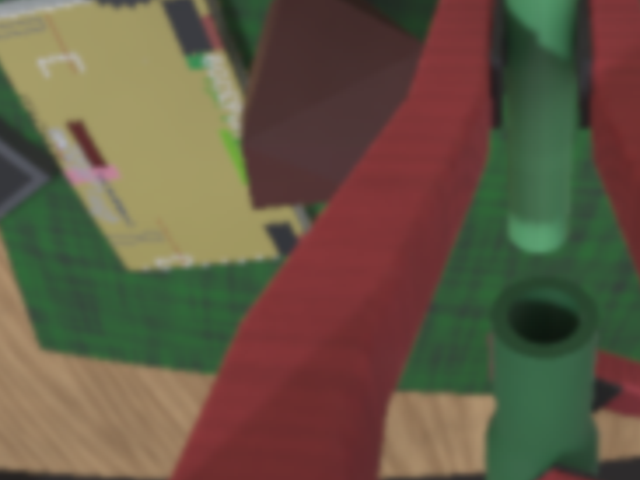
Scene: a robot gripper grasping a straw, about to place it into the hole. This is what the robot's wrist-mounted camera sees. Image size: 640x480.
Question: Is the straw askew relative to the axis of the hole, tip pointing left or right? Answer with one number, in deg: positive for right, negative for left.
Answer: 0

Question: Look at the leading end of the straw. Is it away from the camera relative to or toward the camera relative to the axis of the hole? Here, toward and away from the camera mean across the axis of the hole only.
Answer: away

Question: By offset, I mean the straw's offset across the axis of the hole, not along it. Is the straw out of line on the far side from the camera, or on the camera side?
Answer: On the far side from the camera, 4.4 mm.

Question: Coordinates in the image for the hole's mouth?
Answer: [544, 316]

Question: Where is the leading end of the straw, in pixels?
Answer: [538, 231]

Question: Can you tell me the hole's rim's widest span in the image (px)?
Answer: 74

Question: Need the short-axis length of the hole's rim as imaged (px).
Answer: 56

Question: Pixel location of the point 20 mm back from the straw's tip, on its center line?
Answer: [539, 140]

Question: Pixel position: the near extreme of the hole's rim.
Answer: [544, 344]

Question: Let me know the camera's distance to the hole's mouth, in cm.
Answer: 16.6 cm

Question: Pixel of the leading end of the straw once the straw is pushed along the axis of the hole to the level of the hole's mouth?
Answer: [537, 297]
